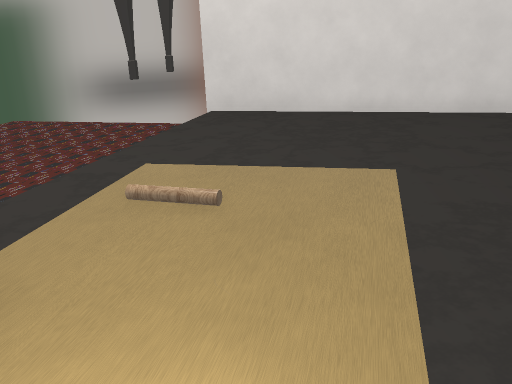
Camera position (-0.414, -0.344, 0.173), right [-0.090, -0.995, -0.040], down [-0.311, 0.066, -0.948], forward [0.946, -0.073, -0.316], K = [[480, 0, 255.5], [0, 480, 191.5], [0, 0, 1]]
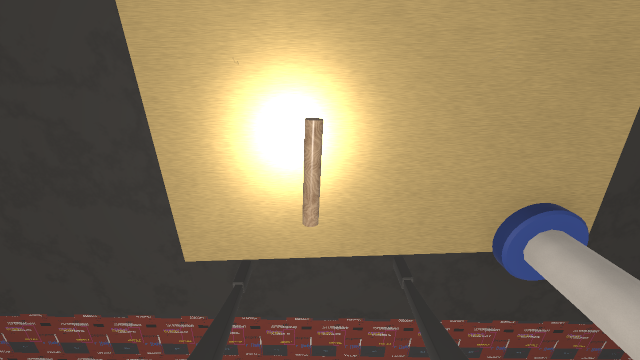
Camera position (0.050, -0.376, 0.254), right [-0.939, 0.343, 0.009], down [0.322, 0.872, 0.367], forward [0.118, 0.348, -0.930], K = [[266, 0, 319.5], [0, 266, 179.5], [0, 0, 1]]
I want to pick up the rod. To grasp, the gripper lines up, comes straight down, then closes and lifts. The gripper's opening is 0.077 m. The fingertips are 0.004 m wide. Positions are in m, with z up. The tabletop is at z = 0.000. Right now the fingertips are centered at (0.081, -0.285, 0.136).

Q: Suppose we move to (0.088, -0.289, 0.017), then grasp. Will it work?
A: No.
